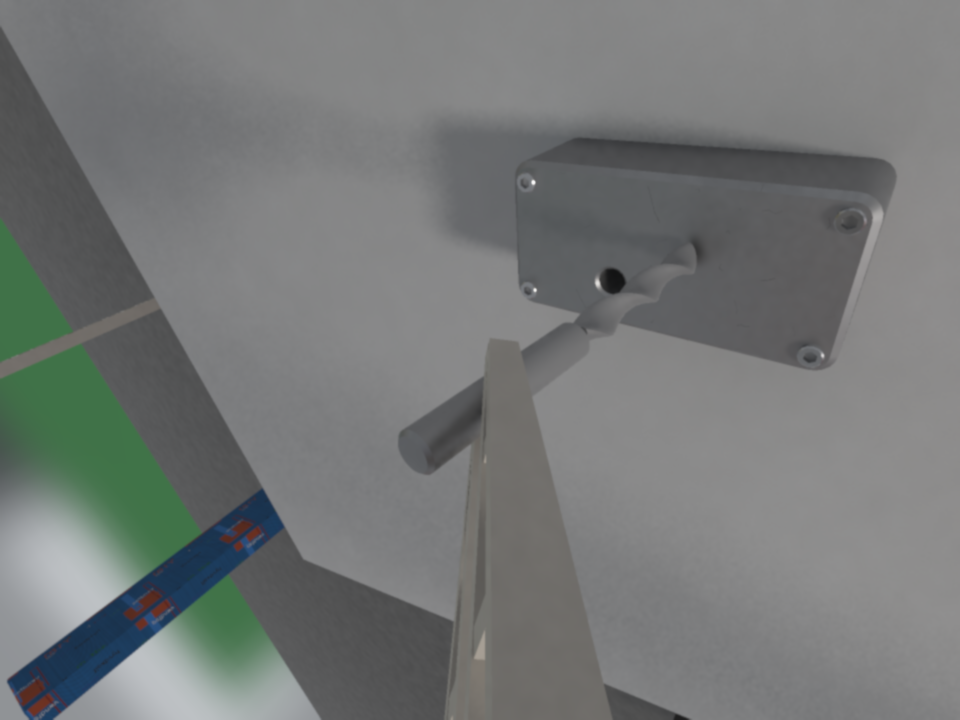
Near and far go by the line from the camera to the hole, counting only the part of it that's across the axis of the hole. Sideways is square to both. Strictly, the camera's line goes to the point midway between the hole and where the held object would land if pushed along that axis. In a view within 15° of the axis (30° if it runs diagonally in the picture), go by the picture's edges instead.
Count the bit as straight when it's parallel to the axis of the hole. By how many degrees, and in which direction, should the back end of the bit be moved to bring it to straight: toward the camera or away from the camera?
2°, toward the camera

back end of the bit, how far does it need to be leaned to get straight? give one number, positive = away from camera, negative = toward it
-2°

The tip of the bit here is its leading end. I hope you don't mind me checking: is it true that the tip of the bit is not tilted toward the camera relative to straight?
No

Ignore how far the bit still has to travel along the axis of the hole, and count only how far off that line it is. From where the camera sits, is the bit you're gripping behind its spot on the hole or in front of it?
In front

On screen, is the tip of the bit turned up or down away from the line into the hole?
down

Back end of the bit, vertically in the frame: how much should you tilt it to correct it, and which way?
6°, down

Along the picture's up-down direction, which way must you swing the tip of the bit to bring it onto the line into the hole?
Upward
